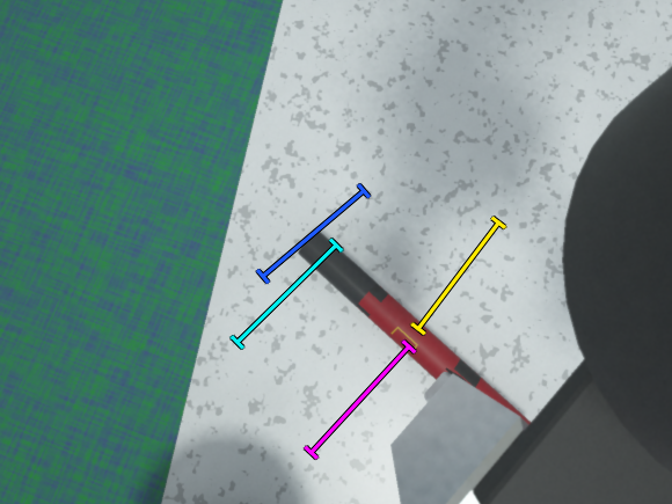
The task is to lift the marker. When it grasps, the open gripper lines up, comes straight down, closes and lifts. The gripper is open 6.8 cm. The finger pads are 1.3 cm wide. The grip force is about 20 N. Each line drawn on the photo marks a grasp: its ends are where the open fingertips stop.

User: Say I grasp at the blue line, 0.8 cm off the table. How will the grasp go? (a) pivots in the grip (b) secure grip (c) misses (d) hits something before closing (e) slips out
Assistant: b
